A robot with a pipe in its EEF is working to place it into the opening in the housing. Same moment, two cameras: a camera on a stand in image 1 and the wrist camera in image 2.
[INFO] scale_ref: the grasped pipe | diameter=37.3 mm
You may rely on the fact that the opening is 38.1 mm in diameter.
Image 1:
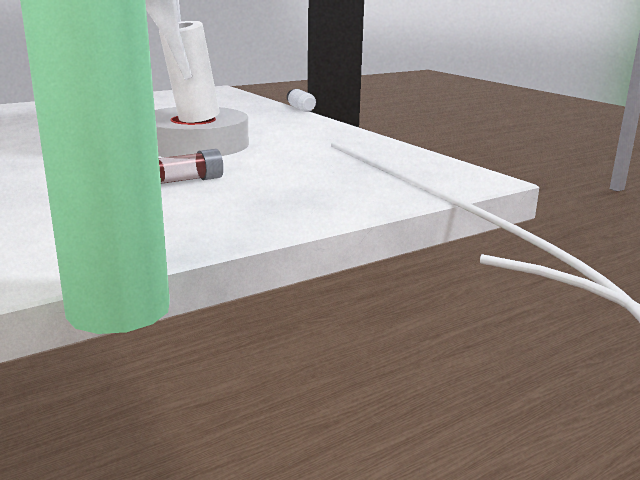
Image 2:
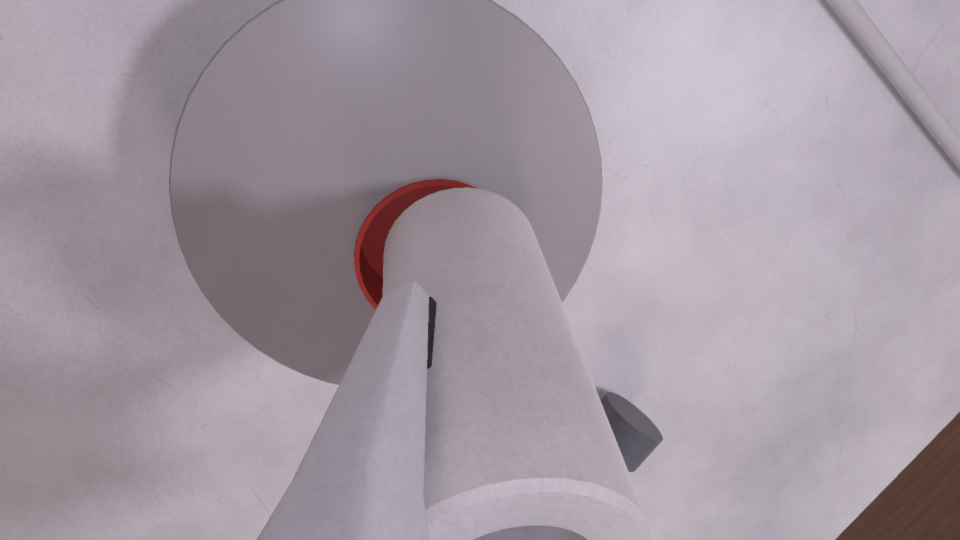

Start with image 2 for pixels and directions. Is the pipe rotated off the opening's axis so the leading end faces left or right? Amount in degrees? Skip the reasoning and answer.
right, 7°
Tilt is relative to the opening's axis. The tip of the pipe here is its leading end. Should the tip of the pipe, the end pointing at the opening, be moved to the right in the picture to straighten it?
No
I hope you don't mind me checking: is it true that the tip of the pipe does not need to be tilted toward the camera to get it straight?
Yes
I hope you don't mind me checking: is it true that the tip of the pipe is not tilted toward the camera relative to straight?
No
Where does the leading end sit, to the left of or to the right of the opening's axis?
right
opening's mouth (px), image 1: (193, 118)
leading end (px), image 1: (199, 115)
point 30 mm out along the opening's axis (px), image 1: (191, 85)
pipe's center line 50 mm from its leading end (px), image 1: (187, 60)
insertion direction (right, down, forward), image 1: [-0.02, 0.93, 0.38]
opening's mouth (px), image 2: (437, 260)
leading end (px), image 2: (461, 257)
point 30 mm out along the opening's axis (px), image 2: (455, 315)
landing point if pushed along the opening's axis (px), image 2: (458, 252)
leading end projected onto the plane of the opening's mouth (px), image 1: (199, 119)
